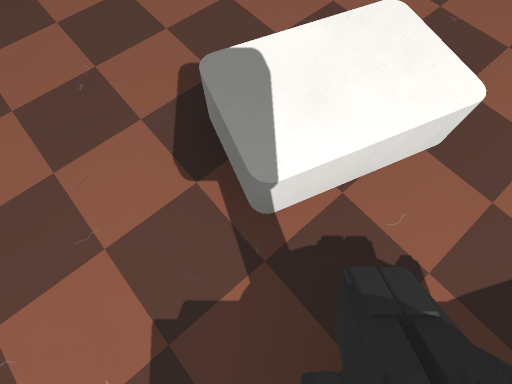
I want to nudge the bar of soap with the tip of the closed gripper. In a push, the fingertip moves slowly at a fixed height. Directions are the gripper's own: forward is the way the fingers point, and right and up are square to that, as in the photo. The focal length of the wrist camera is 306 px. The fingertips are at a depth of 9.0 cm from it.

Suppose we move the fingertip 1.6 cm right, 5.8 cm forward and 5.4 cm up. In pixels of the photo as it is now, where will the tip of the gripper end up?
[379, 91]

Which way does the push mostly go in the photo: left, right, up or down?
up

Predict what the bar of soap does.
It slides, and turns counterclockwise by about 25° (seen from above).

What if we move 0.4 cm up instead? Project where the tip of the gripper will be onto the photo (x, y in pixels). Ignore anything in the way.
[372, 289]
